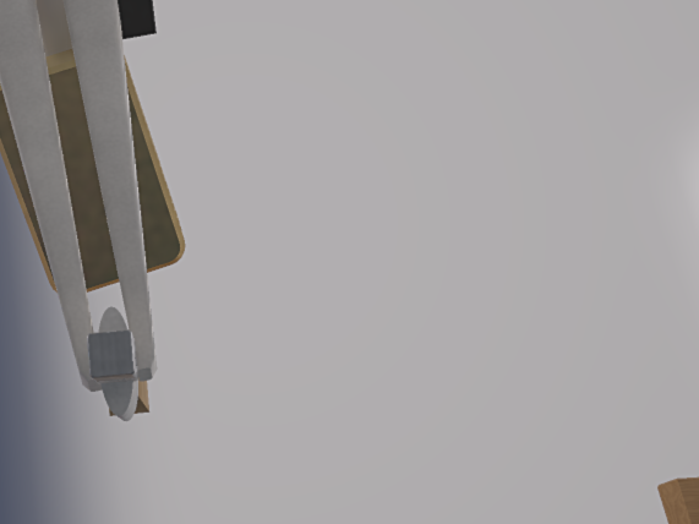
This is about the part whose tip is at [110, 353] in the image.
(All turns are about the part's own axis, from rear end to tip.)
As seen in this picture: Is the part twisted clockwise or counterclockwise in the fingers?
clockwise

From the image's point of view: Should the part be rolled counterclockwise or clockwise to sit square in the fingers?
counterclockwise
